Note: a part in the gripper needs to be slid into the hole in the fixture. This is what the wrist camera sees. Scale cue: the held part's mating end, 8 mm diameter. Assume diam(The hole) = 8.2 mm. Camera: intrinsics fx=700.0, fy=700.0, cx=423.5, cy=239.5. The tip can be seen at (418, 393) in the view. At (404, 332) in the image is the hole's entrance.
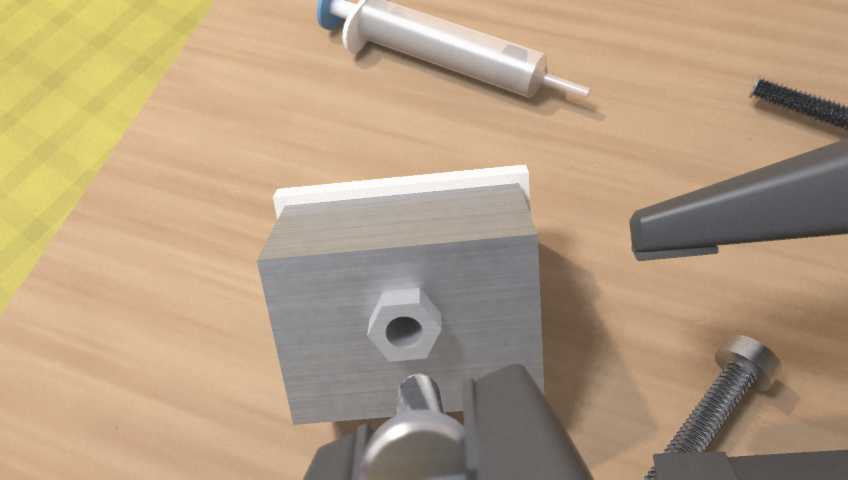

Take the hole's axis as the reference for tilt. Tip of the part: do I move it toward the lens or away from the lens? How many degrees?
Toward the lens, 23.7°
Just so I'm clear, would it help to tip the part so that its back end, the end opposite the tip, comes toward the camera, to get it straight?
No
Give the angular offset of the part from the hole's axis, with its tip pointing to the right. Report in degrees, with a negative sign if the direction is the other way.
-0.2
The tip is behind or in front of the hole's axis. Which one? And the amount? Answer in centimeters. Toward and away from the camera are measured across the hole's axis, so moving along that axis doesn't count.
in front, 0.04 cm
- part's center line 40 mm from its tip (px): (421, 461)
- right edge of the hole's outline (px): (423, 333)
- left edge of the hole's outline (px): (385, 332)
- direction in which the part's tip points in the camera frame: [-0.02, 0.00, 1.00]
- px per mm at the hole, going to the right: 4.6
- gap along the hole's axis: 2.24 cm
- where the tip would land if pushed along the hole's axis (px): (419, 331)
